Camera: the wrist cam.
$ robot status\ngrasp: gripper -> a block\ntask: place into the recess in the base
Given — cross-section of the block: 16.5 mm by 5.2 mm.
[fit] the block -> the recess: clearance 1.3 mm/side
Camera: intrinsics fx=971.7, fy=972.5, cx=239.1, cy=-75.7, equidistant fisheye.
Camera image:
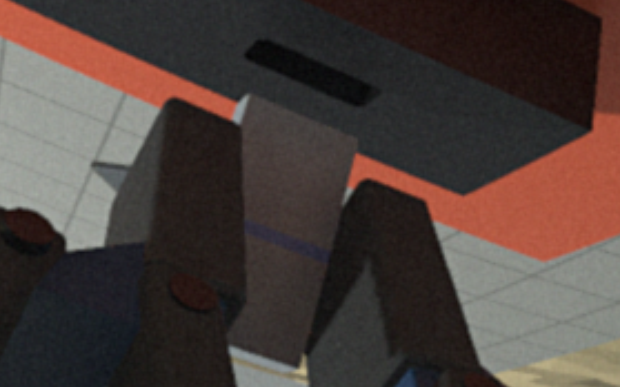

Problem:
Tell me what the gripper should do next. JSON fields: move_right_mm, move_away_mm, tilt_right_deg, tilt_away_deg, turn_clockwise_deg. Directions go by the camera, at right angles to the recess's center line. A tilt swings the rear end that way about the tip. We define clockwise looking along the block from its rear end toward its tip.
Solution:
{"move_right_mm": 0.1, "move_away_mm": -0.8, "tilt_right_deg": 0, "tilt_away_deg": 0, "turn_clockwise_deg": 0}
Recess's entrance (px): (312, 74)
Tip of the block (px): (297, 122)
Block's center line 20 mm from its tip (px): (258, 259)
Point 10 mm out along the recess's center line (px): (294, 138)
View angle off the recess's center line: 62°
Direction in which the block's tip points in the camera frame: [0.27, -0.77, 0.58]
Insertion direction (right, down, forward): [0.27, -0.77, 0.58]
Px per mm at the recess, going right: 7.3
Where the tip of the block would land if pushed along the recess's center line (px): (310, 76)
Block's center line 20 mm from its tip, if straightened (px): (258, 259)
